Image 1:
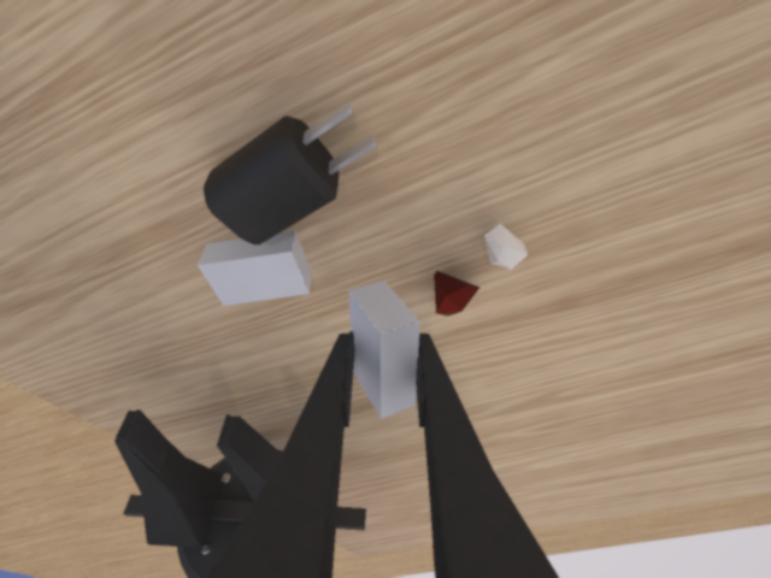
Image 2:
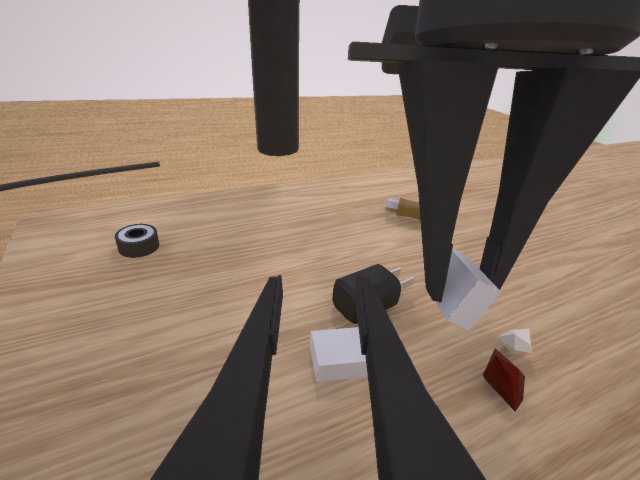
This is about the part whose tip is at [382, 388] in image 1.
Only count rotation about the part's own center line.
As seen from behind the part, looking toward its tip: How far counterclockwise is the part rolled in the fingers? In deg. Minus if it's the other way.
26

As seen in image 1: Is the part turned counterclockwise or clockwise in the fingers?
counterclockwise

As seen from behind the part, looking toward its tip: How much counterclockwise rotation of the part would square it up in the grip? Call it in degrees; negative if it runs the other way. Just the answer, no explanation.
-26

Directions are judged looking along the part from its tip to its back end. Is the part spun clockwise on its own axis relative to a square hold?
yes
